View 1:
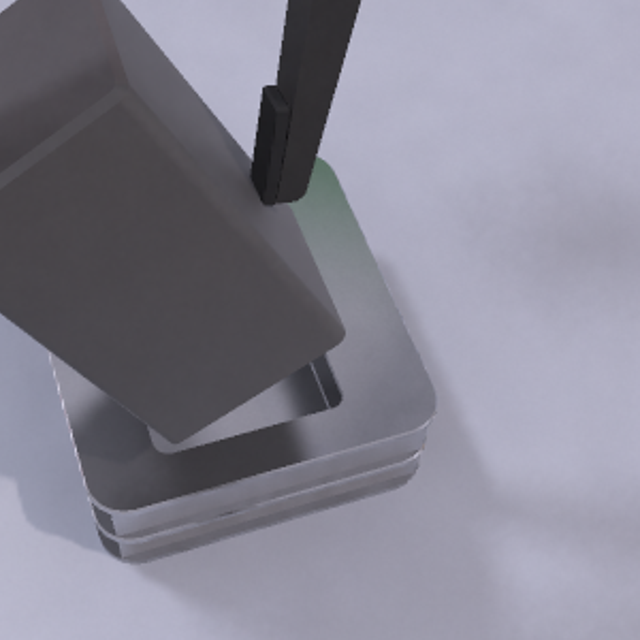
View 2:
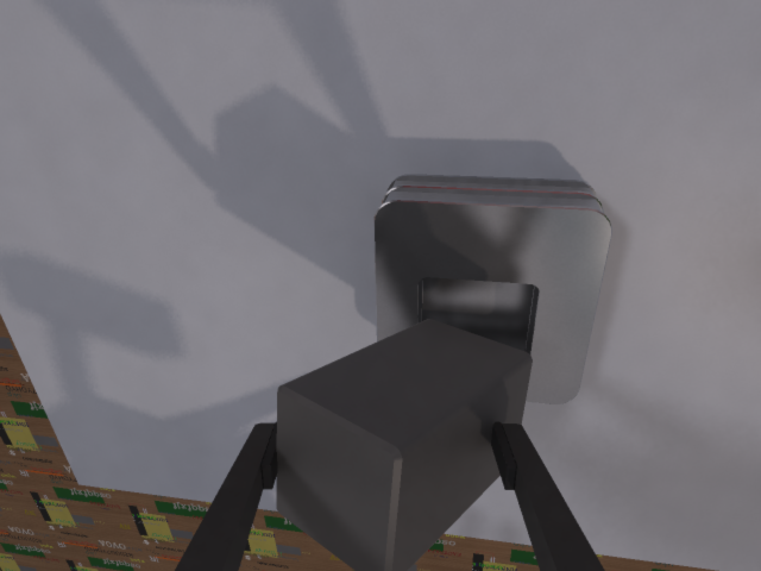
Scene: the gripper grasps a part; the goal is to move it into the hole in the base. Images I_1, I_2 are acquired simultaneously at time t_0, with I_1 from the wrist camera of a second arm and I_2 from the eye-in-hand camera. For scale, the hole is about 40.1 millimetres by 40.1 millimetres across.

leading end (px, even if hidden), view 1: [234, 324]
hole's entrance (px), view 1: [224, 349]
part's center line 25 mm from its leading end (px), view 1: [158, 249]
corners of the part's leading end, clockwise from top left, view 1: [140, 310], [287, 212], [344, 340], [177, 443]
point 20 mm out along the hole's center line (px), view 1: [223, 293]
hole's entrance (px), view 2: [474, 330]
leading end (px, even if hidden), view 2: [470, 387]
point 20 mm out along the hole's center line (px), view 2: [472, 365]
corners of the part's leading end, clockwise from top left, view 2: [429, 320], [531, 355], [513, 458], [420, 414]
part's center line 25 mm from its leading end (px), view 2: [426, 418]
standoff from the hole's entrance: 21.1 mm
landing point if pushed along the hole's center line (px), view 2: [472, 349]
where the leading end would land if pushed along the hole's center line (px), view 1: [234, 381]

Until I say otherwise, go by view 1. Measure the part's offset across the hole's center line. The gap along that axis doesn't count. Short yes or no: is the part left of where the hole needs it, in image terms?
No

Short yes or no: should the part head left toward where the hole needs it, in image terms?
Yes

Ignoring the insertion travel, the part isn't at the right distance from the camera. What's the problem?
It's too close to the camera.

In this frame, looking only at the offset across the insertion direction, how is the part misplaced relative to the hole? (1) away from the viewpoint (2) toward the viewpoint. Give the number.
2

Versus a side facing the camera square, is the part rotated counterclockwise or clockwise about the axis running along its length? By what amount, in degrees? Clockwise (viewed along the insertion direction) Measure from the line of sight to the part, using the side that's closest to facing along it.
clockwise, 19°

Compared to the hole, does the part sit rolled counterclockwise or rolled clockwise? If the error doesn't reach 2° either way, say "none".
none

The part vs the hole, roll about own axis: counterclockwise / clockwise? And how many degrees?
0°

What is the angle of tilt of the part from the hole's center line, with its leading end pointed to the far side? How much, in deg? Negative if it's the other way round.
-3
